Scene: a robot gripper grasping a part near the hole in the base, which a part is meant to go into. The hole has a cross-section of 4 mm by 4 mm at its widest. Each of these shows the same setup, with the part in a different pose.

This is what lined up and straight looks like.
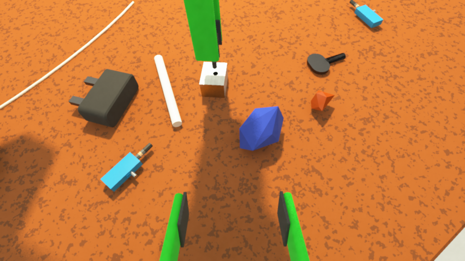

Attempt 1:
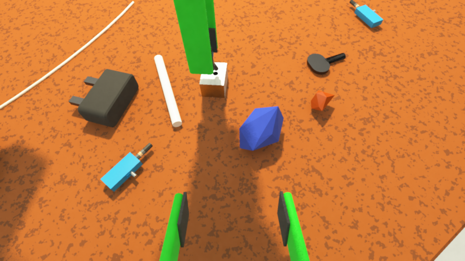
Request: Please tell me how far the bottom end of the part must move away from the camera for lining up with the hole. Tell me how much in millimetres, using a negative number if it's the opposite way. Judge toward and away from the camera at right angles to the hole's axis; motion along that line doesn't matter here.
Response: 1.1
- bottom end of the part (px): [216, 68]
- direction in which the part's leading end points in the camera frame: [0.31, 0.29, 0.91]

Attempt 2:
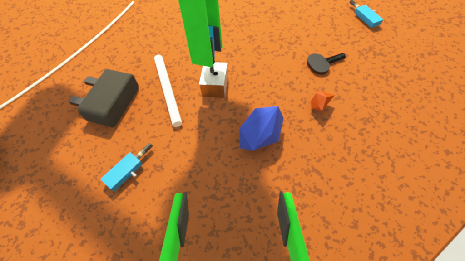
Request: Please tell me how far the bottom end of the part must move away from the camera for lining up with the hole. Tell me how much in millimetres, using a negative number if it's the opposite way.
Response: -2.5
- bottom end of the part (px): [212, 71]
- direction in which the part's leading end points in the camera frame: [0.00, 0.51, 0.86]

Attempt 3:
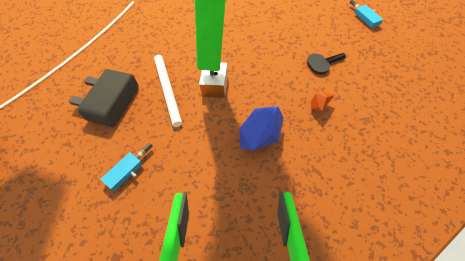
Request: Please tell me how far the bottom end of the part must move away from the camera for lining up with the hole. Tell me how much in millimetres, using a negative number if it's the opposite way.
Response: 0.5
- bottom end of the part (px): [211, 74]
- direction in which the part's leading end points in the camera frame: [-0.09, 0.47, 0.88]

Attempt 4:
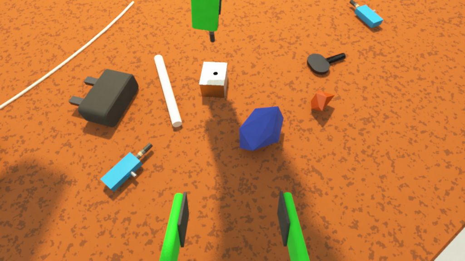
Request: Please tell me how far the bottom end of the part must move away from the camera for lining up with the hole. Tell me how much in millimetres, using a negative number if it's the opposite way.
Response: -5.7
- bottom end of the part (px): [212, 40]
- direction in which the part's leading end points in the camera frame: [0.04, 0.56, 0.83]

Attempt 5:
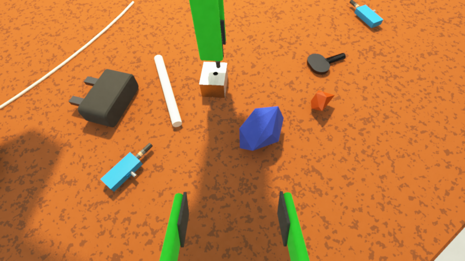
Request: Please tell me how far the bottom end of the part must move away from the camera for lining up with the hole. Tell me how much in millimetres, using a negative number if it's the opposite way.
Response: -1.7
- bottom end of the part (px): [218, 66]
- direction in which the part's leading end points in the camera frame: [0.04, 0.52, 0.85]

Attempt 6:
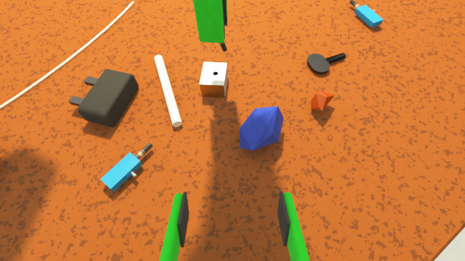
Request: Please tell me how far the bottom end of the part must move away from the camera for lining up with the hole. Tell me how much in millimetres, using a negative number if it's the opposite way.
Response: -0.5
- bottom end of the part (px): [225, 50]
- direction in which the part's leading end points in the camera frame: [0.30, 0.53, 0.80]

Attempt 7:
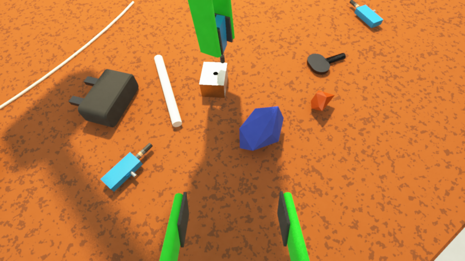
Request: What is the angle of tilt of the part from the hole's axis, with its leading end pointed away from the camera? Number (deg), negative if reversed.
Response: 4
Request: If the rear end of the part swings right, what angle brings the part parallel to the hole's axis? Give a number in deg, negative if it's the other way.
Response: 1
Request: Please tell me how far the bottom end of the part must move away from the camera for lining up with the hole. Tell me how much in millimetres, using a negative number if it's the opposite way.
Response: -3.9
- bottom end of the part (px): [222, 61]
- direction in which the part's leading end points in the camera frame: [0.05, 0.46, 0.88]
